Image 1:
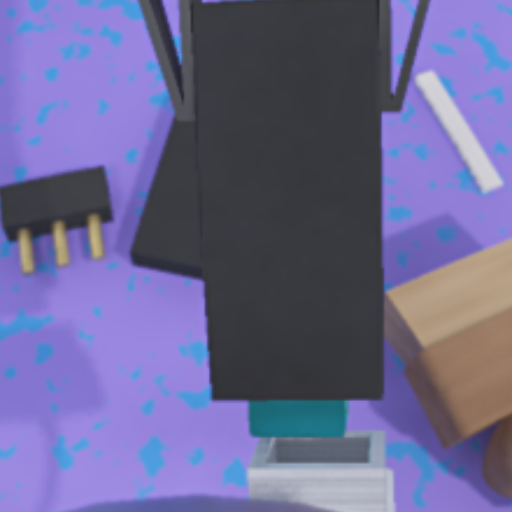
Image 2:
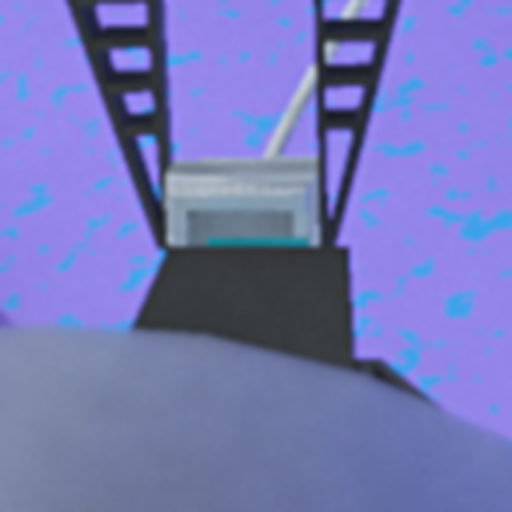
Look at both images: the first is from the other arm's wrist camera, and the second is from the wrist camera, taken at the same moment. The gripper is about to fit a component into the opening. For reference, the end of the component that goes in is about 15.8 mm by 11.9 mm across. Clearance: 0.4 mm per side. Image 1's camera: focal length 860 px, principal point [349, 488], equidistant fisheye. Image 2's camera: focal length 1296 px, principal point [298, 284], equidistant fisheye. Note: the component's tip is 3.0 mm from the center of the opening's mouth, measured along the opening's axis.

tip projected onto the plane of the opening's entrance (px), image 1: [301, 442]
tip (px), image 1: [300, 425]
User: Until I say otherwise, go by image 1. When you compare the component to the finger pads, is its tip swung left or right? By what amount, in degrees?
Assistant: 0°
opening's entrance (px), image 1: [319, 448]
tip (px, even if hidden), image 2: [260, 271]
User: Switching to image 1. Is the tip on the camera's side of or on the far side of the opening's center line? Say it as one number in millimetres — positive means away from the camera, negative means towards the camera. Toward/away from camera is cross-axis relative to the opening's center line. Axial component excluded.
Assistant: +3
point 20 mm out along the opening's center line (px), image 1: [316, 331]
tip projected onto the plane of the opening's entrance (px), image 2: [261, 266]
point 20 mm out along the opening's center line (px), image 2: [230, 285]
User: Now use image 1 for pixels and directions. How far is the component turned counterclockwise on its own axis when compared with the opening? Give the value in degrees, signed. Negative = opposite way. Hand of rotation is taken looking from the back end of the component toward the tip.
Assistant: -1
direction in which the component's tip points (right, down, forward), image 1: [0.02, 0.92, 0.40]
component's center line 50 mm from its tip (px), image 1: [291, 125]
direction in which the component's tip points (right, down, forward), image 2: [0.02, -0.29, 0.96]
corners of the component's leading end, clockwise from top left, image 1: [262, 415], [347, 414], [343, 437], [252, 437]
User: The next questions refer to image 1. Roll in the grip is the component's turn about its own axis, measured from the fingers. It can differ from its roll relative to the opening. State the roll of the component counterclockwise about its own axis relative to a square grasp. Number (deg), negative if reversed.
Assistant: 0
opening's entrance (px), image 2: [239, 249]
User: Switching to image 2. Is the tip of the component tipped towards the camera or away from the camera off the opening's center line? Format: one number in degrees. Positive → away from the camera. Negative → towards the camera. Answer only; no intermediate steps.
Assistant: 0
